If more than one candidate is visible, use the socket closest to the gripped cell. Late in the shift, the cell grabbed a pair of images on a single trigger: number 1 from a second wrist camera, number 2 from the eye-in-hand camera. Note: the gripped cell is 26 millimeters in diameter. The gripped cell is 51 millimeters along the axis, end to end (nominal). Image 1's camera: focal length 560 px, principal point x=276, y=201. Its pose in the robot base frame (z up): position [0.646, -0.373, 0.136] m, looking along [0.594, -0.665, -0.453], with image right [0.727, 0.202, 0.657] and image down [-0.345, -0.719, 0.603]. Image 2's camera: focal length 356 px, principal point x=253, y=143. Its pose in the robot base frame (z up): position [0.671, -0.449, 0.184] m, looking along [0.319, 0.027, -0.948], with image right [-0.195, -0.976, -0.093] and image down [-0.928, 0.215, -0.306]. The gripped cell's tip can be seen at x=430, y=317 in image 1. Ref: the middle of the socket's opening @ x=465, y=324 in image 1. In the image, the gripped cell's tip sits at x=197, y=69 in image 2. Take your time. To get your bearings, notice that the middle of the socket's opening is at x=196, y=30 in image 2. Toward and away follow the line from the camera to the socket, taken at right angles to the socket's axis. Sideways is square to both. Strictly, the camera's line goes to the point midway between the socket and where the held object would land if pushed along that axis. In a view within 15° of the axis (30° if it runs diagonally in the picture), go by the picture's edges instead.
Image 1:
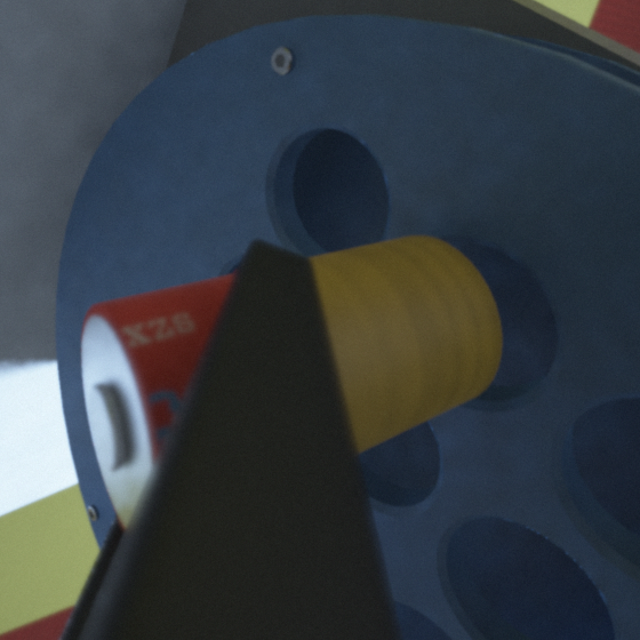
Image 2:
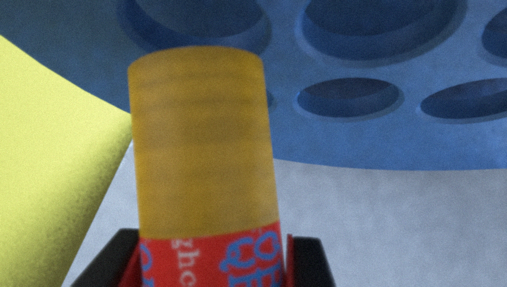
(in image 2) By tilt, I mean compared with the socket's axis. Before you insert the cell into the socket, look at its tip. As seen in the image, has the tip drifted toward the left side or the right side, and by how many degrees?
The left side, 11 degrees

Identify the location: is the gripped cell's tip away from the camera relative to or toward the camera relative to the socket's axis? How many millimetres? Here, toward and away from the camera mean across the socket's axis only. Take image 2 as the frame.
4 mm away

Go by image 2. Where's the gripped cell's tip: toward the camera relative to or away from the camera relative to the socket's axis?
Away

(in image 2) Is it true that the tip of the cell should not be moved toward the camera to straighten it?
Yes

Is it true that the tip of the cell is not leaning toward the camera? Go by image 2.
No
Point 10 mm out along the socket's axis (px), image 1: x=438, y=345
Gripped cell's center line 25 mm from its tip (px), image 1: x=300, y=360
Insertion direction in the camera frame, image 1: [0.66, -0.16, 0.74]
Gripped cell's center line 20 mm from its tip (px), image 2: x=206, y=170
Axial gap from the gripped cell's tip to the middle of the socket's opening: 6 mm
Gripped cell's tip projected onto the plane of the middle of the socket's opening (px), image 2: x=199, y=42
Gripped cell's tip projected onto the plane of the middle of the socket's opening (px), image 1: x=446, y=305

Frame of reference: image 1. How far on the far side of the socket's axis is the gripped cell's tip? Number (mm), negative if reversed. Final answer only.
1

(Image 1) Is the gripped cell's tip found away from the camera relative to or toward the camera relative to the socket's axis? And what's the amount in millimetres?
1 mm away
